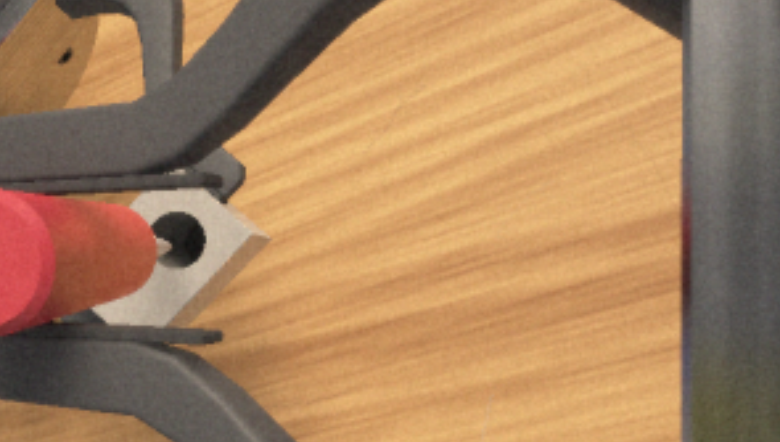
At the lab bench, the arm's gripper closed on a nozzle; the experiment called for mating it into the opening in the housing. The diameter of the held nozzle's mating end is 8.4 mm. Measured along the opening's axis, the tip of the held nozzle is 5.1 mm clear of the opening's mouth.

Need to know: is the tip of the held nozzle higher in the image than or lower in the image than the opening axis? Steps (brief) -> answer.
Tip at [167, 246], opening at [176, 240]
Gap along the axis ≈ 5.1 mm
Pushed straight in, it lands at [171, 246]
Its miss has a component of 6.5 px toward the bottom of the picture
Scale that way ≈ 5.14 px/mm
Offset = 6.5 / 5.14 = 1.3 mm
So: Lower
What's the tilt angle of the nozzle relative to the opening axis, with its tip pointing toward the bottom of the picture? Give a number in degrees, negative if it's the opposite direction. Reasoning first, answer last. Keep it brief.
Tip at [167, 246]
50 mm back along its center line: [109, 251]
If it were straight, that would be at [106, 242]
The difference has a component of 9.6 px toward the bottom of the picture
At about 7.13 px/mm, that's 9.6 / 7.13 = 1.3 mm
Its back end leans asin(1.3 / 50) = 1° that way, so its tip points toward the top of the picture
So: -1
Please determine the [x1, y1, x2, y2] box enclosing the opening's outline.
[147, 211, 205, 269]
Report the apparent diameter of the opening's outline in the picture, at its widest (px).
59 px
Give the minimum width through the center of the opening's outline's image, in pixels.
57 px
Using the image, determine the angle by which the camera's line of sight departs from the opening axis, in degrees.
9 deg
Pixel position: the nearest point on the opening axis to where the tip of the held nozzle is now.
[171, 239]
